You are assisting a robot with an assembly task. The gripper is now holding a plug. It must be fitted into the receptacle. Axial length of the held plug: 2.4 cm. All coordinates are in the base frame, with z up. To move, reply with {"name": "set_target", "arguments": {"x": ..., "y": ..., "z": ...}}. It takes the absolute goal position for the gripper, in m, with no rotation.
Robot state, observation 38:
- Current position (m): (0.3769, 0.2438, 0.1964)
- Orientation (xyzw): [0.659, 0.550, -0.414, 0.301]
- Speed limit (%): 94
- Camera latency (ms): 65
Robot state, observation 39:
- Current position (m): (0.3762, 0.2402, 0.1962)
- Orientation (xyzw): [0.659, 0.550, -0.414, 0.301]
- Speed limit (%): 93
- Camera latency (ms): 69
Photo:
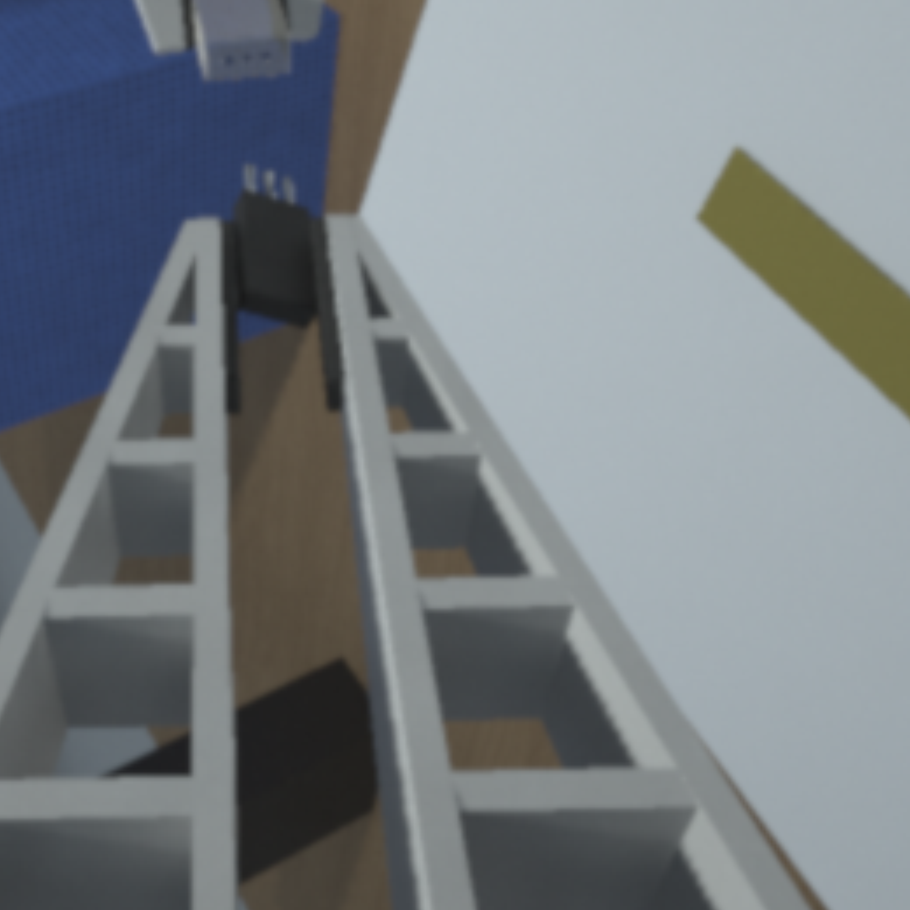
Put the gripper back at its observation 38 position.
{"name": "set_target", "arguments": {"x": 0.3769, "y": 0.2438, "z": 0.1964}}
